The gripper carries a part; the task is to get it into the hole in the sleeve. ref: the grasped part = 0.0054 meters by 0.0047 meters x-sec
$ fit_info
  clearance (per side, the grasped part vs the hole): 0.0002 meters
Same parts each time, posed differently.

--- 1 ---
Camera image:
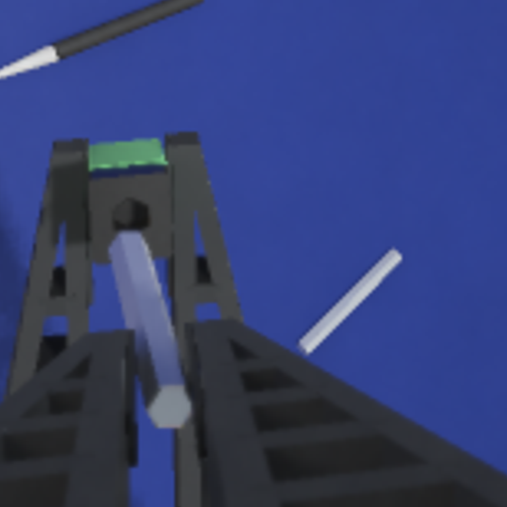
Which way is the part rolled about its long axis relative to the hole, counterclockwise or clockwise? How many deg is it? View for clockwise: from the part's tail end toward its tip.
23 degrees counterclockwise
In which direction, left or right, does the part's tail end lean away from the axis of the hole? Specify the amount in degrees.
4 degrees right
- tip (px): [128, 248]

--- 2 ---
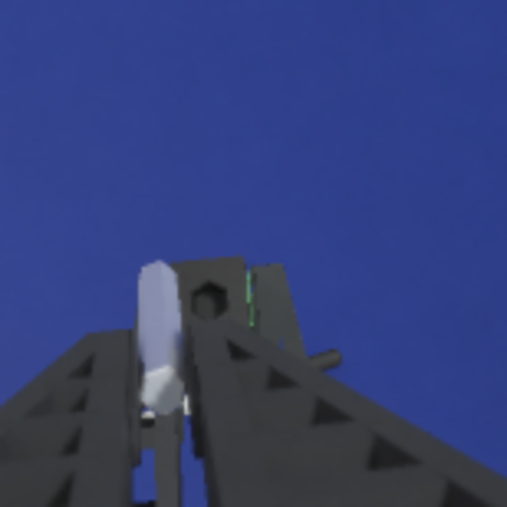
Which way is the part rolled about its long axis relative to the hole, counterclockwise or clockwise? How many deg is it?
16 degrees clockwise
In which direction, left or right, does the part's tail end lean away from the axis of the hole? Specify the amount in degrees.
7 degrees right
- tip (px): [156, 279]

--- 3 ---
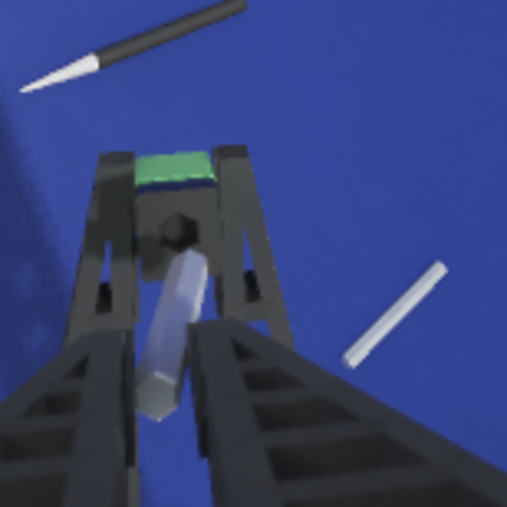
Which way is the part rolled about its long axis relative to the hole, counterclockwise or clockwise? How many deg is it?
1 degree counterclockwise
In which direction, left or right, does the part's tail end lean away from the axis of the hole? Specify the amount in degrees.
7 degrees left
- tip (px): [189, 267]

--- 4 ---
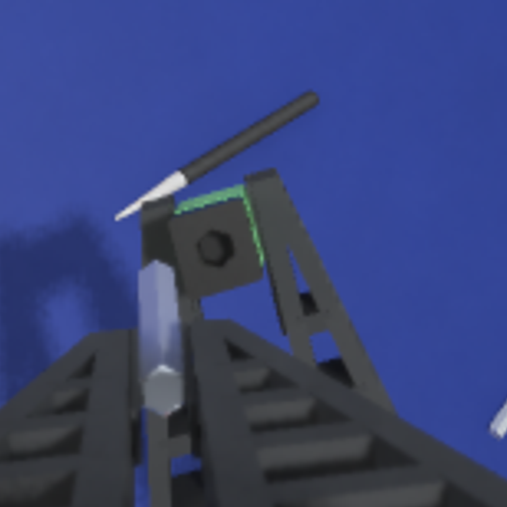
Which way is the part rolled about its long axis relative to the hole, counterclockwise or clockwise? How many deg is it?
12 degrees clockwise
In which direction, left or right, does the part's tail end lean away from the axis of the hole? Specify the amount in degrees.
5 degrees right
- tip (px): [156, 279]

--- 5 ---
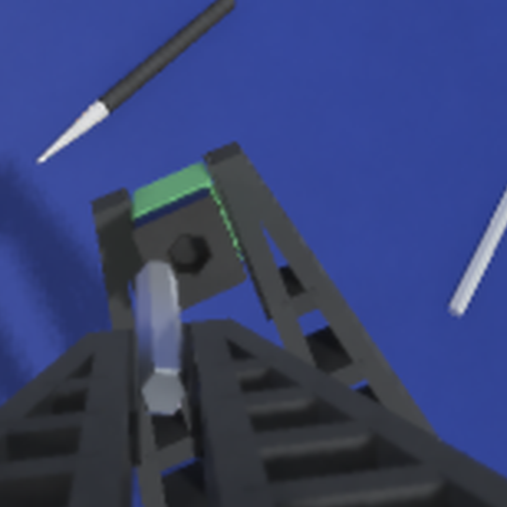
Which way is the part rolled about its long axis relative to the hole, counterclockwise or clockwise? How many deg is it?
2 degrees clockwise
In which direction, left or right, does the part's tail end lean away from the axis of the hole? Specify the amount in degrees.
0 degrees
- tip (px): [156, 278]

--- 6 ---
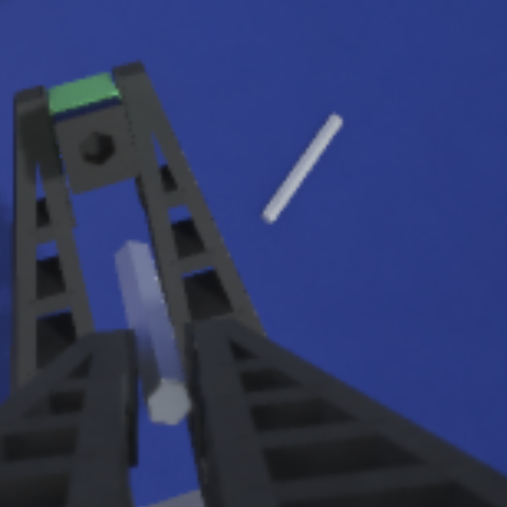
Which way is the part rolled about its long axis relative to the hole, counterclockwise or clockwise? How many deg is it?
4 degrees counterclockwise
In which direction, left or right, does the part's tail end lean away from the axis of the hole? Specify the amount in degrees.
1 degree left
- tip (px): [133, 258]

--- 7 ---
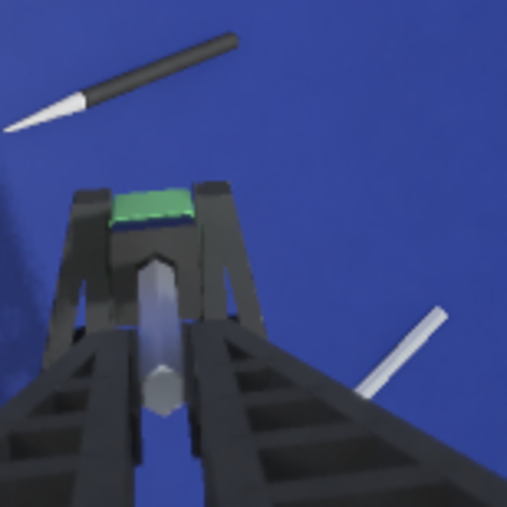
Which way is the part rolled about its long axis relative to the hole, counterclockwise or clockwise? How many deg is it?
0 degrees
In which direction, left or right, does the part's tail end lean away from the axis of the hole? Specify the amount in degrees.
0 degrees
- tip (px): [156, 279]

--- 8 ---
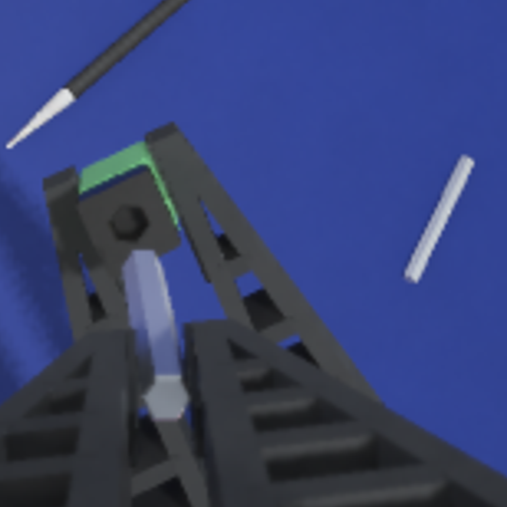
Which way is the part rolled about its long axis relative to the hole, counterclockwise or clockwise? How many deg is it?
2 degrees counterclockwise
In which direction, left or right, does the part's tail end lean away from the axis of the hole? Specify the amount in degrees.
2 degrees right
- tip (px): [142, 267]
